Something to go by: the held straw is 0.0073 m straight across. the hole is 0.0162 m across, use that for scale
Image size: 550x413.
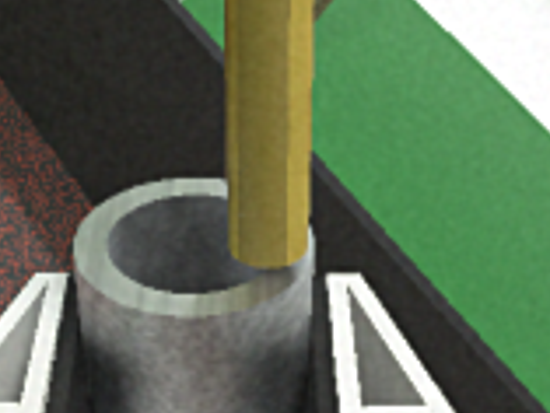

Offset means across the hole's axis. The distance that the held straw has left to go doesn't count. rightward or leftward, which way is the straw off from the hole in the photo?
rightward
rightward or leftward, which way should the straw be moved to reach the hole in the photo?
leftward
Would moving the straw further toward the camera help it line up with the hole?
No
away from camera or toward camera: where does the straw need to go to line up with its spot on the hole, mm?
away from camera, 2 mm
